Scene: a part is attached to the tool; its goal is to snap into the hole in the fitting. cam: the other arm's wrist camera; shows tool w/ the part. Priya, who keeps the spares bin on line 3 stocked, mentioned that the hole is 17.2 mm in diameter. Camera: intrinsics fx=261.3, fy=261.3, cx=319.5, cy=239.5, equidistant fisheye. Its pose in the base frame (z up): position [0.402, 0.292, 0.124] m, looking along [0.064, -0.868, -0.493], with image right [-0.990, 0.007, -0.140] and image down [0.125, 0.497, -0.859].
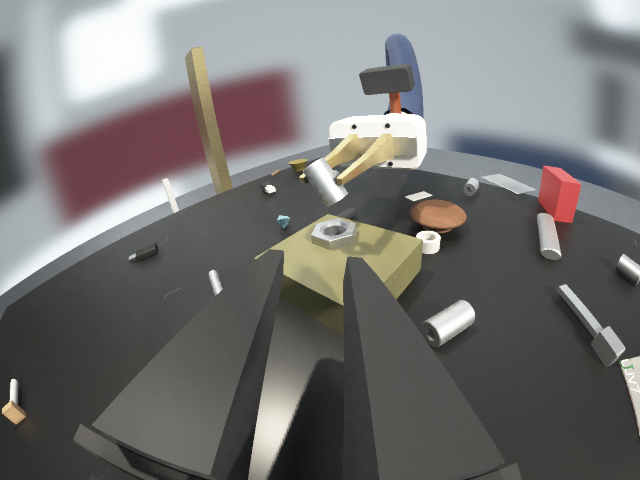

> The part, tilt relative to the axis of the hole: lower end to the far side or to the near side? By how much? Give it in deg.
16 degrees to the near side
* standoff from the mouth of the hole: 26.8 mm
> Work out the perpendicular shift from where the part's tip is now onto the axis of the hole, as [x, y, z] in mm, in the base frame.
[5.0, -11.9, 0.0]
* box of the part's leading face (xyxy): [326, 193, 348, 207]
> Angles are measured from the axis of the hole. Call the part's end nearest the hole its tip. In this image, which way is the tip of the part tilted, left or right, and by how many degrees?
Right, 26 degrees
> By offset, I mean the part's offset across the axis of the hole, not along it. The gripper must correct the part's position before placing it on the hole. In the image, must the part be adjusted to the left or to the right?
To the left
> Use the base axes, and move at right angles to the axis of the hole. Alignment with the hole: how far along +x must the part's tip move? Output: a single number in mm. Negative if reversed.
5.0
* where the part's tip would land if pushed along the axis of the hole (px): (341, 235)
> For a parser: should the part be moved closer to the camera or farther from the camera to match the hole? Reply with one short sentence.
It should be moved farther from the camera.
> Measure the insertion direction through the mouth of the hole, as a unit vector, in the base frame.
[0.00, 0.00, -1.00]
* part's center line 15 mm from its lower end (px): (324, 181)
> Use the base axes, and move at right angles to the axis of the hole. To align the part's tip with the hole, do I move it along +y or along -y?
-y
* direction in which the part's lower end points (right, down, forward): [0.56, 0.81, 0.18]
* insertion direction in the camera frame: [0.14, 0.86, 0.49]
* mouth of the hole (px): (333, 228)
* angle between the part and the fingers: 89 degrees
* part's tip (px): (337, 200)
